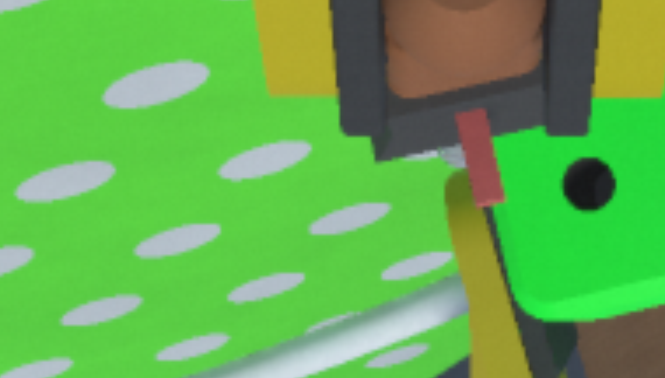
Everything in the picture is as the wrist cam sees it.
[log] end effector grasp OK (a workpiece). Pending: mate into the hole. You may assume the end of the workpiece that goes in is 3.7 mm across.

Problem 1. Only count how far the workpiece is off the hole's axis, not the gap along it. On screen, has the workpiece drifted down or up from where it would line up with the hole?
Up
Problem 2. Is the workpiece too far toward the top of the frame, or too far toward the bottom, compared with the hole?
Too far toward the top
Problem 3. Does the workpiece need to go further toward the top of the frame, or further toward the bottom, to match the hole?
Further toward the bottom
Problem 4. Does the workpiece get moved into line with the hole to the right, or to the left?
right
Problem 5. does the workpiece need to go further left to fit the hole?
no
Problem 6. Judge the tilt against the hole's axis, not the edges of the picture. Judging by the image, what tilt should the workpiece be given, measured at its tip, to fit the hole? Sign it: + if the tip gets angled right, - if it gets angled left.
15°
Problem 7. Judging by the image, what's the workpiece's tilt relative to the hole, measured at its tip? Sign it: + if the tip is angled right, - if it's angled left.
-15°
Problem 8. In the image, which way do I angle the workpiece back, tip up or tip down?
Tip up
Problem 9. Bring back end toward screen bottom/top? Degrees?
Toward screen bottom, 5°
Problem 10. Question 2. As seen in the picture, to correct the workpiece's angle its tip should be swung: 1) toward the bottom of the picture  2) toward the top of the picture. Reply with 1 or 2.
2
